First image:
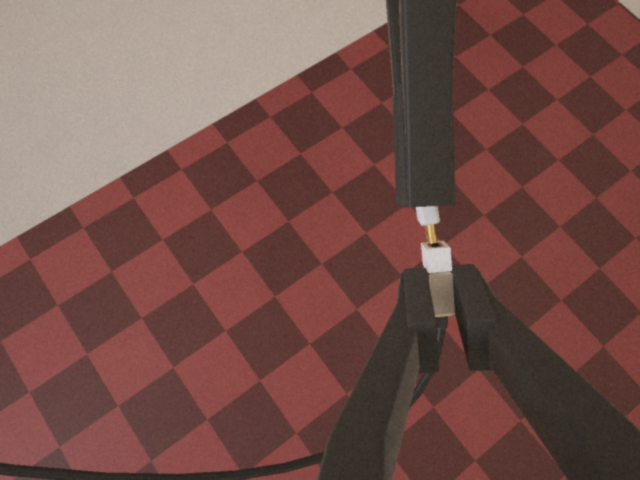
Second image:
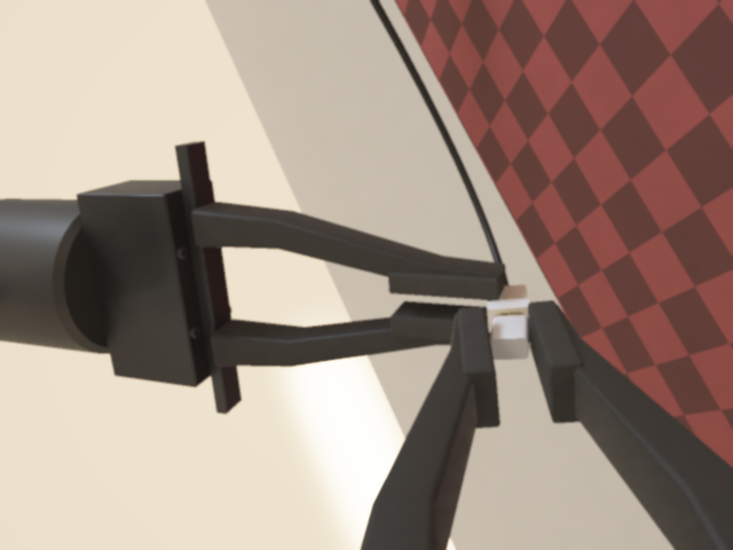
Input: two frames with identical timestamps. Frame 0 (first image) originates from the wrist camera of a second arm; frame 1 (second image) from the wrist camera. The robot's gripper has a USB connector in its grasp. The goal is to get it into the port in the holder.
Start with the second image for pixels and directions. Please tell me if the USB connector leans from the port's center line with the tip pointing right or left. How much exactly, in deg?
4 degrees right
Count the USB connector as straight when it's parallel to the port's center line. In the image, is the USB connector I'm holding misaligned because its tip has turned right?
Yes
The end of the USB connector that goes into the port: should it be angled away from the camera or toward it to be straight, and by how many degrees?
Toward the camera, 4°
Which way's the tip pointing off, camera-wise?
Away from the camera.
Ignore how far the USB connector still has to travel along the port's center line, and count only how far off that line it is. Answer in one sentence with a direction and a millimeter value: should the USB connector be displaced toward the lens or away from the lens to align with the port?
It should be displaced 1.0 mm away from the lens.
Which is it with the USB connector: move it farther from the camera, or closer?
Move it farther from the camera, 1.0 mm.
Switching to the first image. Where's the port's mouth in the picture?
(435, 245)
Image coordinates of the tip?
(431, 241)
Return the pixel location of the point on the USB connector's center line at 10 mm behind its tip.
(427, 213)
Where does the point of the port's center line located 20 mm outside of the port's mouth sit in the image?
(430, 187)
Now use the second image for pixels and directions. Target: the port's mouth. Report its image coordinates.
(509, 319)
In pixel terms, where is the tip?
(511, 318)
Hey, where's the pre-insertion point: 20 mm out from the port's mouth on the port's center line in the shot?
(512, 344)
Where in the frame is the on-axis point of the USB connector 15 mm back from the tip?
(510, 333)
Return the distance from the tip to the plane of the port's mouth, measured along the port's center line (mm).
1.4
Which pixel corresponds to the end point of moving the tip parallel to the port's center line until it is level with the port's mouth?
(511, 316)
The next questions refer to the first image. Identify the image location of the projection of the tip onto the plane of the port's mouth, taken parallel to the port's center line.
(431, 244)
